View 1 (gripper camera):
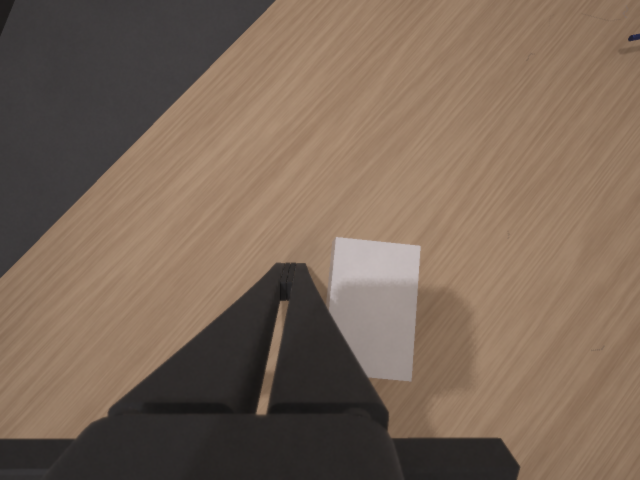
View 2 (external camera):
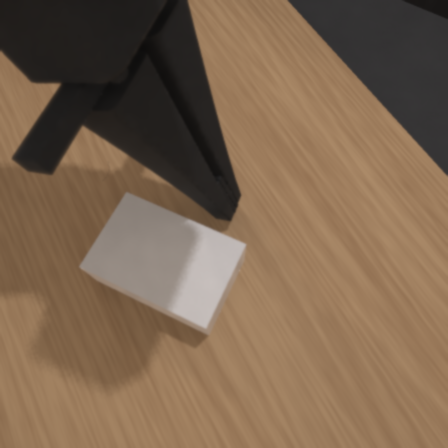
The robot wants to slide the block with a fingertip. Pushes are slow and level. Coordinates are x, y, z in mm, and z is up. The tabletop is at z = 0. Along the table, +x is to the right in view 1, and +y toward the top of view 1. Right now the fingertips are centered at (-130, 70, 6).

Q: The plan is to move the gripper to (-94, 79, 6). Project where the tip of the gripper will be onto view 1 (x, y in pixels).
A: (363, 251)

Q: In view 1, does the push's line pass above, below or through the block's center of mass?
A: Above it

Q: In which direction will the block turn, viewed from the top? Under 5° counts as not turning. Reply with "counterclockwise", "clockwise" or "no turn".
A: clockwise
